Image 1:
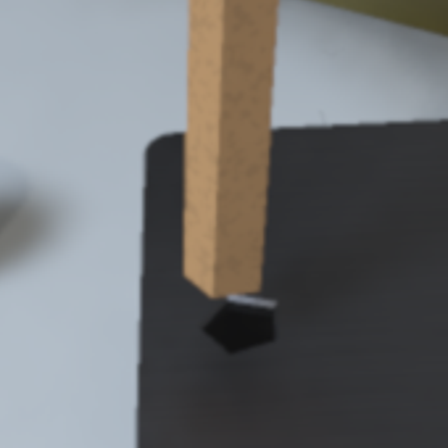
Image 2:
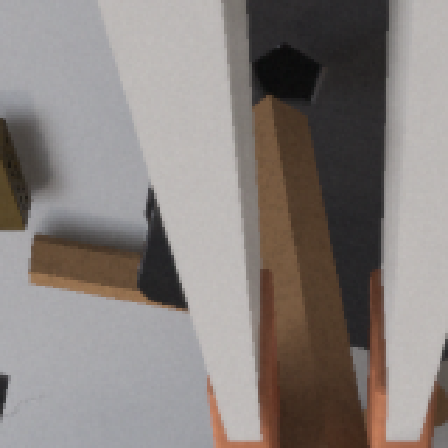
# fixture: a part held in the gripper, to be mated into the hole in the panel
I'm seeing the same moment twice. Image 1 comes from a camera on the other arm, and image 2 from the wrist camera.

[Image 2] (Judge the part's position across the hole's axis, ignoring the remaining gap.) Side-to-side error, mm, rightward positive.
-1.9 mm

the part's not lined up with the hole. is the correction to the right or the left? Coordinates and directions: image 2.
to the right

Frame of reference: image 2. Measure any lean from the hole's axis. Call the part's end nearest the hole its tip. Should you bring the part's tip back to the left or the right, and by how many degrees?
The right, 7.7°

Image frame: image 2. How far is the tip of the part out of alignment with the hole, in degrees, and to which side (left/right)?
7.7 degrees, left

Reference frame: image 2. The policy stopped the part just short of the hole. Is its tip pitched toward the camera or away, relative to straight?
Its tip is pitched away from the camera.
